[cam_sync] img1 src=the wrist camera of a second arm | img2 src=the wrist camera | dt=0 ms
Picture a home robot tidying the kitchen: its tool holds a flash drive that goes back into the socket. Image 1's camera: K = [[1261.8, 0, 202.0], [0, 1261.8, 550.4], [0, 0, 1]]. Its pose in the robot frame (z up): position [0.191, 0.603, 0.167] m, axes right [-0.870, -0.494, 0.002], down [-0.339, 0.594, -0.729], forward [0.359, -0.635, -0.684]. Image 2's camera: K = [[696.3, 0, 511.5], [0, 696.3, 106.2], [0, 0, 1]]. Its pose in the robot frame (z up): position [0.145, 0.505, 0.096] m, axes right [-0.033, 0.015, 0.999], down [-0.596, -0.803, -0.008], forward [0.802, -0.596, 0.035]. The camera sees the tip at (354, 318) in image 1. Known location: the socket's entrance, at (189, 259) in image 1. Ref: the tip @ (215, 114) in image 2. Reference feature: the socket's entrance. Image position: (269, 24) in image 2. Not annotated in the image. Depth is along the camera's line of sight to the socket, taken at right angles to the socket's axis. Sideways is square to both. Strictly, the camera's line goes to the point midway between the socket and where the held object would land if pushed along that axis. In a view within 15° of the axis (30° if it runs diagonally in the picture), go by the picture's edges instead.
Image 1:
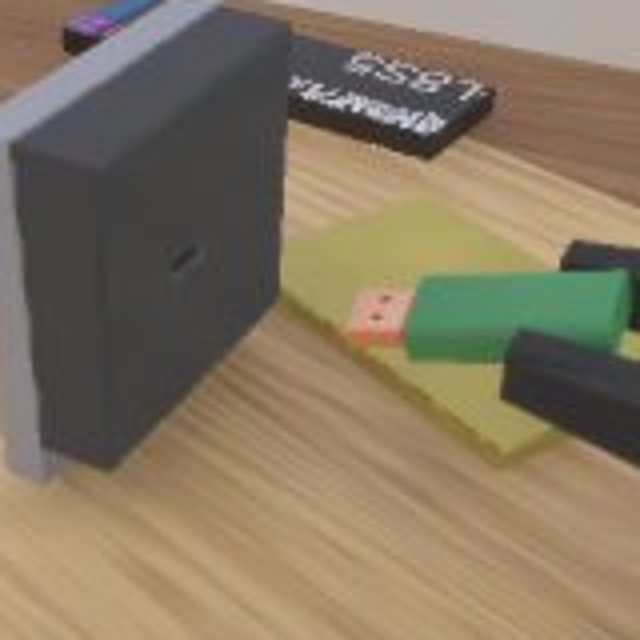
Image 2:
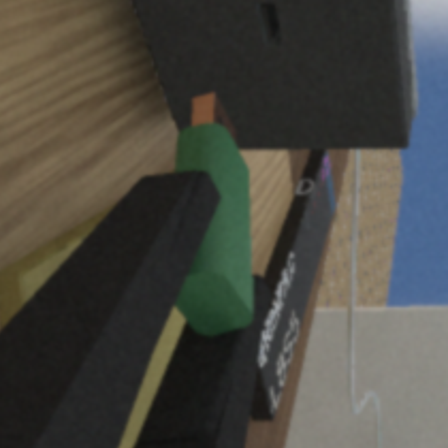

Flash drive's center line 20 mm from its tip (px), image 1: (459, 318)
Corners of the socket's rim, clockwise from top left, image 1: (172, 263), (204, 234), (204, 256), (172, 285)
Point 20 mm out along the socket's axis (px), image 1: (281, 287)
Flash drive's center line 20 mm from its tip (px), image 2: (213, 183)
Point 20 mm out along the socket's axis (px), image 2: (247, 68)
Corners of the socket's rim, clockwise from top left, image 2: (254, 2), (274, 2), (283, 45), (264, 45)
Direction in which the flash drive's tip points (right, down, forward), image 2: [-0.28, -0.65, 0.70]
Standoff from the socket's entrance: 34 mm
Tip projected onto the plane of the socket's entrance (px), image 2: (256, 33)
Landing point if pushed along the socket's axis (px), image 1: (195, 270)
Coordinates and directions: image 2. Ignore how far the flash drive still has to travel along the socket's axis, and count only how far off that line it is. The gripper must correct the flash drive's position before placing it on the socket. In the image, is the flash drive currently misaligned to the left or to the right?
To the left
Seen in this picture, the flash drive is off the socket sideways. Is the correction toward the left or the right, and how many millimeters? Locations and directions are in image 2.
Toward the right, 2 mm
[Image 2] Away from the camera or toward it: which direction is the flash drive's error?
Away from the camera.
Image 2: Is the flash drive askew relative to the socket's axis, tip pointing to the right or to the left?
Left
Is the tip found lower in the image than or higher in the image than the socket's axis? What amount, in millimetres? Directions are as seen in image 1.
2 mm lower
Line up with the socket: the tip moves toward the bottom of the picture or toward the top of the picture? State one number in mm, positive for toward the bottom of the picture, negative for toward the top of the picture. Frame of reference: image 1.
-2
